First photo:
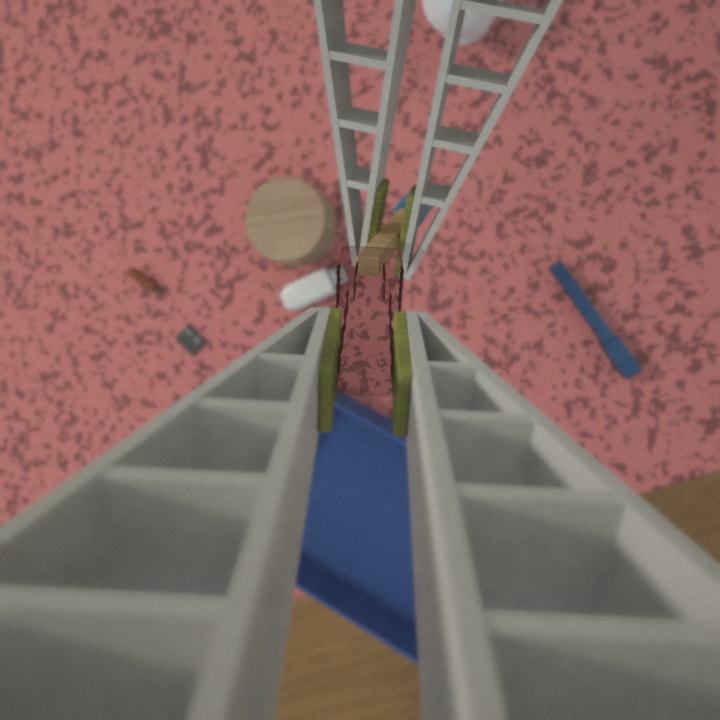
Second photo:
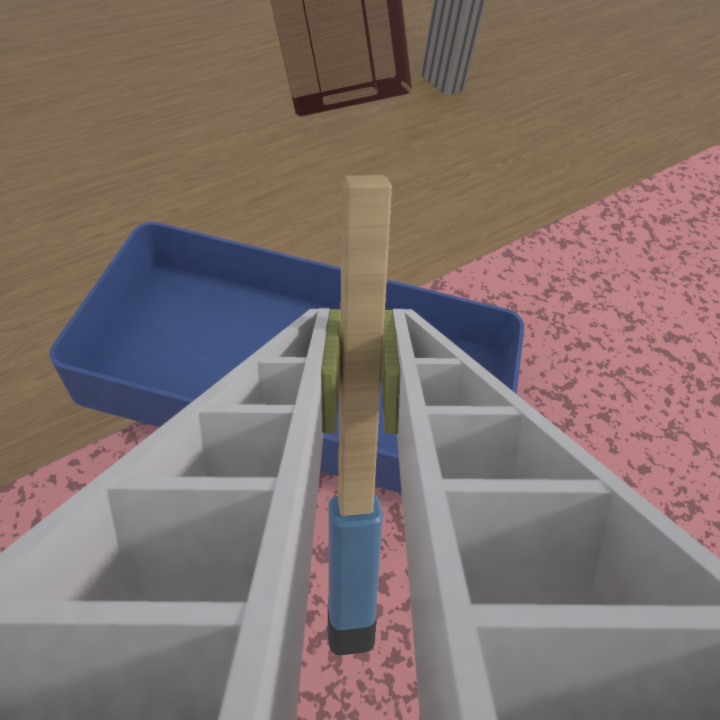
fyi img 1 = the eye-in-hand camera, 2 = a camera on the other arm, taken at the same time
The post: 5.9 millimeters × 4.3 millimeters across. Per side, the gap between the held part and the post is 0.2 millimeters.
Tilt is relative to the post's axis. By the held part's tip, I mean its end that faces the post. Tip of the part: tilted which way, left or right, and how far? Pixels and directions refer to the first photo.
11.5° to the left

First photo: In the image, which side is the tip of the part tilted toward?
Left

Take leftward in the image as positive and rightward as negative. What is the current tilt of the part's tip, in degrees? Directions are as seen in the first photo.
11.5°

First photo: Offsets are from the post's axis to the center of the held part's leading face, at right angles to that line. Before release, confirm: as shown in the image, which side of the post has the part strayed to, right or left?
Right

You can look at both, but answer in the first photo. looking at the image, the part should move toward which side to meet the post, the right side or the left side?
the left side

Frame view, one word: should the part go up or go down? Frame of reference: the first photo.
down

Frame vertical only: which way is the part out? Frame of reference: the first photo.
Toward the top
